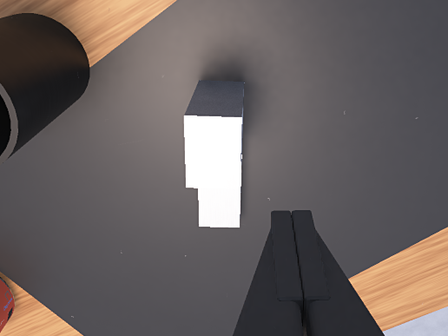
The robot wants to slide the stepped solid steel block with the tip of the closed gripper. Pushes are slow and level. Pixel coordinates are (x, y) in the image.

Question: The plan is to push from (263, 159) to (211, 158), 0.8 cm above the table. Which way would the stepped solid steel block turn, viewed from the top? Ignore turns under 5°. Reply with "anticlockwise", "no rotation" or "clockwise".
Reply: clockwise
